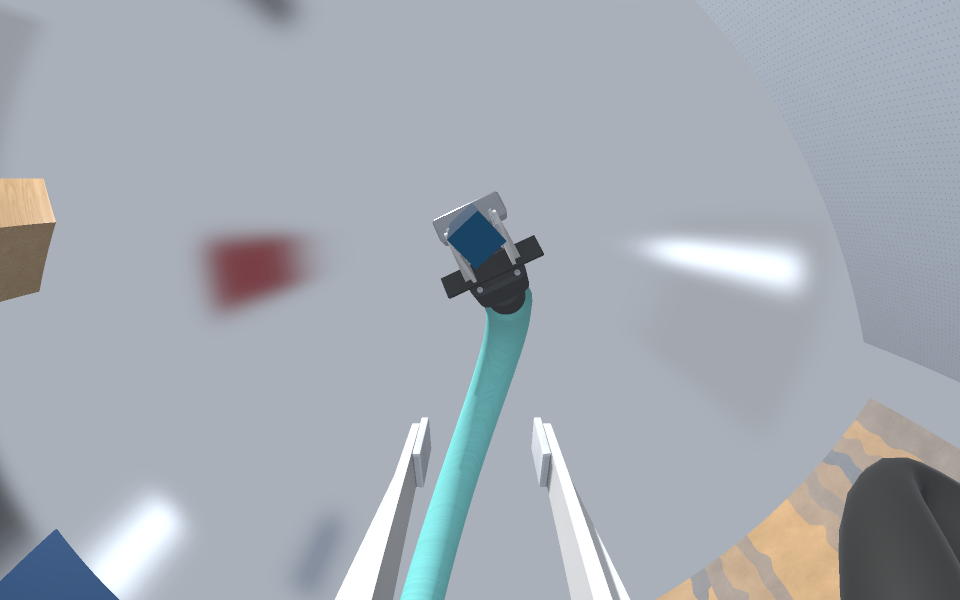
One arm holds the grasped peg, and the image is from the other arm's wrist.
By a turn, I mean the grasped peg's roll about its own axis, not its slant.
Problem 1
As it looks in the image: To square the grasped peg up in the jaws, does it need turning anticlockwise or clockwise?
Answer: Clockwise
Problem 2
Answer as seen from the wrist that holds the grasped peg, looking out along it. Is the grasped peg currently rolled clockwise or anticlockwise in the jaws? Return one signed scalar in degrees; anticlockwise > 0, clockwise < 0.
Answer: -18
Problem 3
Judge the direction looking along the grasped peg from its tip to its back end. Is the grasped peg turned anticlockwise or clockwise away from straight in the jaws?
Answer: Anticlockwise
